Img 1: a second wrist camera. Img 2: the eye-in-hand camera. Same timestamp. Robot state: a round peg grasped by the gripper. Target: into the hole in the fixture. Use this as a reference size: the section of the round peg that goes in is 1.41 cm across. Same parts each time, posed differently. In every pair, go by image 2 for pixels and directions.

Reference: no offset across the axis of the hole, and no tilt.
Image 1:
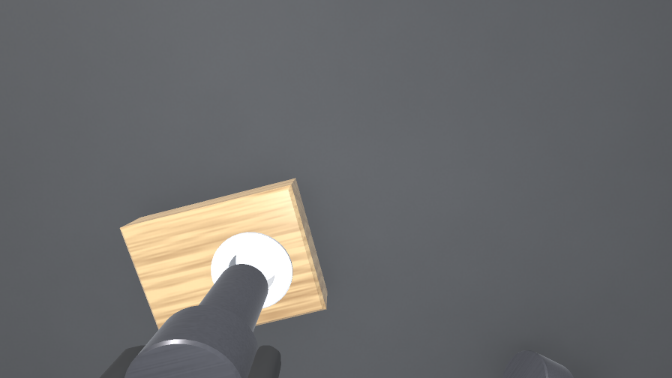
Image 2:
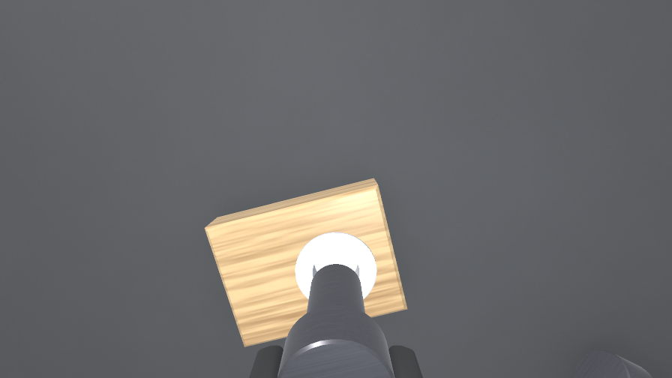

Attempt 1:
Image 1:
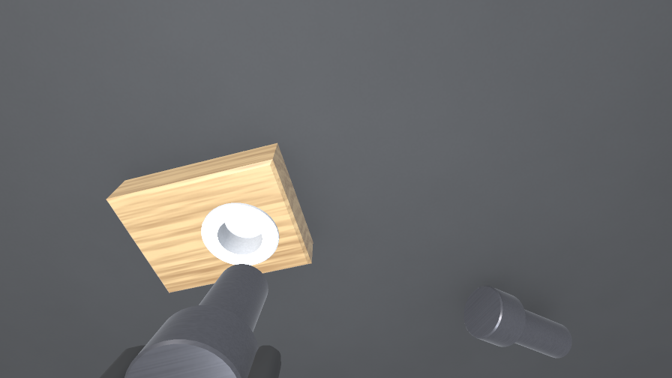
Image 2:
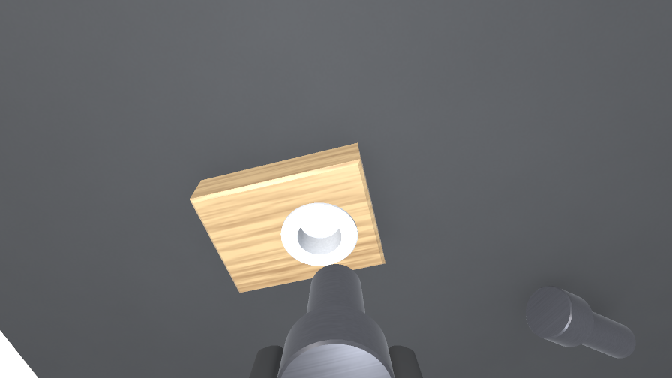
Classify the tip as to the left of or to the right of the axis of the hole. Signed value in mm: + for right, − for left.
5.0
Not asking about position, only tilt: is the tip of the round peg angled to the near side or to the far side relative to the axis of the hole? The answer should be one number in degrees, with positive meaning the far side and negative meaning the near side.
19
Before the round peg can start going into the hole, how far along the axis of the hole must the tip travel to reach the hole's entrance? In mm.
20.9 mm

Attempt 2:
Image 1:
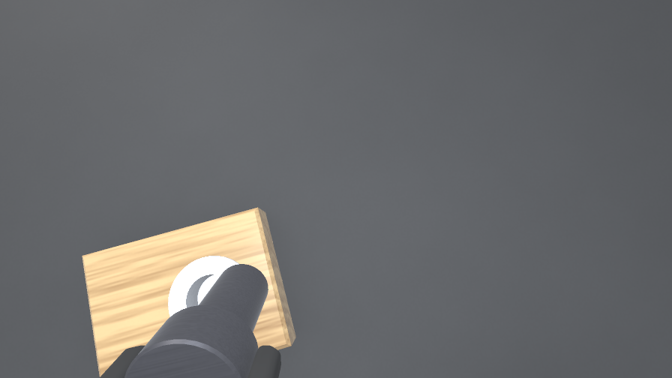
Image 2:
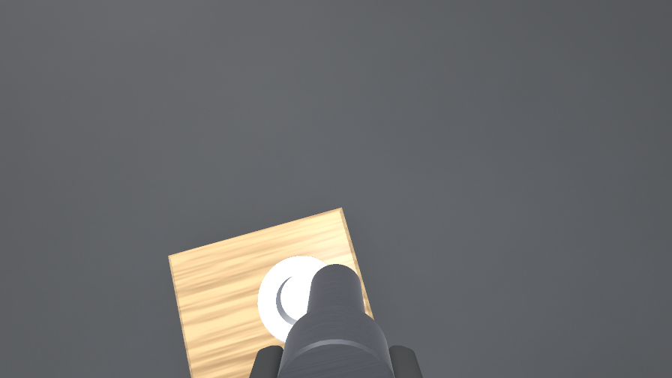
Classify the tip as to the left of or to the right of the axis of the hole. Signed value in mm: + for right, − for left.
10.1
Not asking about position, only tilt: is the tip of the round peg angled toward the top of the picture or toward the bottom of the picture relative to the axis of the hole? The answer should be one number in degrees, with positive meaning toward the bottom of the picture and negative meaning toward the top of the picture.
-22
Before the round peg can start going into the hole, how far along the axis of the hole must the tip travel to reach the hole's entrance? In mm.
4.2 mm
